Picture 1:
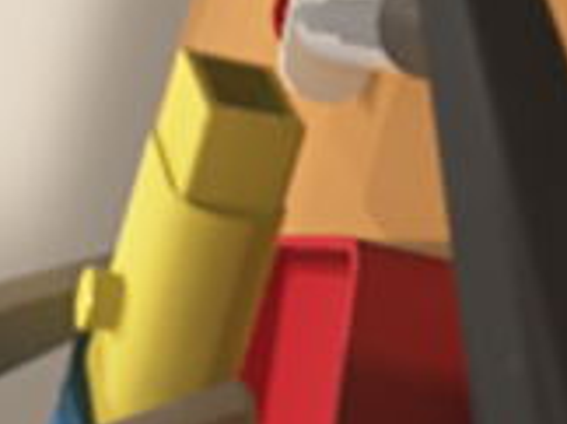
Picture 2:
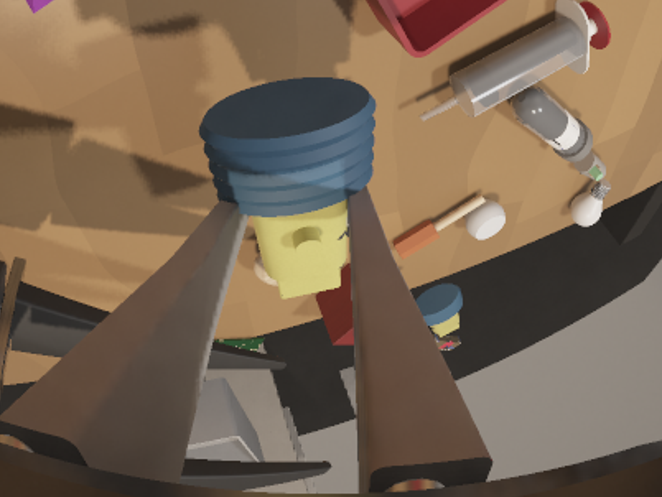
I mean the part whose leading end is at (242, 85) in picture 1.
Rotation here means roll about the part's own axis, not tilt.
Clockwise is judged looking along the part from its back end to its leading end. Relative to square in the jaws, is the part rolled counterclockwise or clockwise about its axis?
counterclockwise

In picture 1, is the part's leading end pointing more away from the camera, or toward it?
toward
